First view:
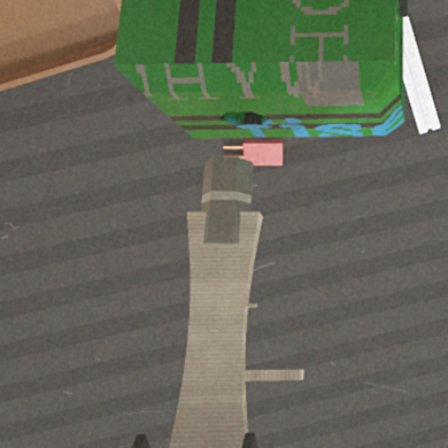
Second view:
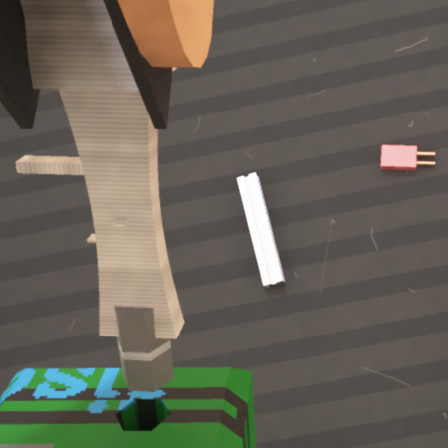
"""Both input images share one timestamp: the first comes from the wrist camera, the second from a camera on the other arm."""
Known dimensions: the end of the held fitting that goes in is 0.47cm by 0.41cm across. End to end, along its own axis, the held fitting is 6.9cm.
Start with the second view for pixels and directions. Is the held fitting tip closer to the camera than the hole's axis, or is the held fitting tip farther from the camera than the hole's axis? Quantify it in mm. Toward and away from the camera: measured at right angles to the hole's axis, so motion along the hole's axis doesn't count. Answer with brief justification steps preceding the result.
The second view: leading end at (149, 378), hole at (143, 414)
The first view: leading end at (229, 161), hole at (244, 118)
Let g be the gap along the axis, d the offset away from the second view's camera, and s the offset to the right in the second view
s ≈ 0.9 mm
In the second view it looks 3.1 mm out along the axis: 0.78 g + 0.63 d - 0.01 s = 3.1
In the first view it looks 4.4 mm out along the axis: 0.96 g + 0.24 d + 0.15 s = 4.4
Solving: g = 4.6 mm, d = -0.8 mm
So: closer, 0.8 mm
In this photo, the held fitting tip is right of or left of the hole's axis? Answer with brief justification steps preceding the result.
Leading end at (149, 378), hole at (143, 414)
Gap along the axis ≈ 4.6 mm
Pushed straight in, it lands at (154, 417)
Its miss has a component of 10.4 px right
Scale that way ≈ 11.06 px/mm
Offset = 10.4 / 11.06 = 0.9 mm
So: right
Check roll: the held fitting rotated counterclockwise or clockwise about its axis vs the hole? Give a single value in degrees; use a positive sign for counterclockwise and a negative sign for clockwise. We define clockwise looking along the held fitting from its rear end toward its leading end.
-5
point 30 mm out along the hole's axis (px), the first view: (224, 435)
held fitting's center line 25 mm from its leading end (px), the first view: (210, 431)
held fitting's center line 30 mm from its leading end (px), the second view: (103, 38)
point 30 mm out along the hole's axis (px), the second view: (98, 101)
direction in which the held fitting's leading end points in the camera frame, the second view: [-0.01, 0.90, 0.44]
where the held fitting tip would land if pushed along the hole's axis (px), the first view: (232, 117)
